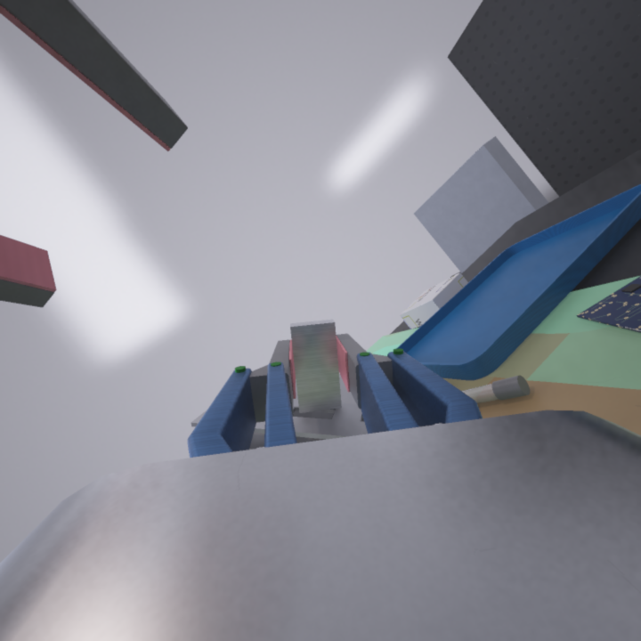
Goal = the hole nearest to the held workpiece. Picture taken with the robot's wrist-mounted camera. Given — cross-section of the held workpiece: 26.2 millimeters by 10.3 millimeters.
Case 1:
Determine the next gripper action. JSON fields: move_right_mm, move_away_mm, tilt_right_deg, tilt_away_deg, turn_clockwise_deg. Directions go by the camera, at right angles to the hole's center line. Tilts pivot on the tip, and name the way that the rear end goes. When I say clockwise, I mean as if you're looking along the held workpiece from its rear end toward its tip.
{"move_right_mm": -5.3, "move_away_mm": -3.7, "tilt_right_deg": 0, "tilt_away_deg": -1, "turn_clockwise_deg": 21}
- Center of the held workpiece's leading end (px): (320, 406)
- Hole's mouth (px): (312, 412)
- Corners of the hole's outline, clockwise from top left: (294, 406), (335, 409), (331, 418), (288, 415)
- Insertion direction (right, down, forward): [0.09, 0.98, 0.20]
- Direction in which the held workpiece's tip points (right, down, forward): [0.09, 0.98, 0.19]
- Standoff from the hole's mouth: 1 mm
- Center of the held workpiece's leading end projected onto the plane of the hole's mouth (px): (320, 408)
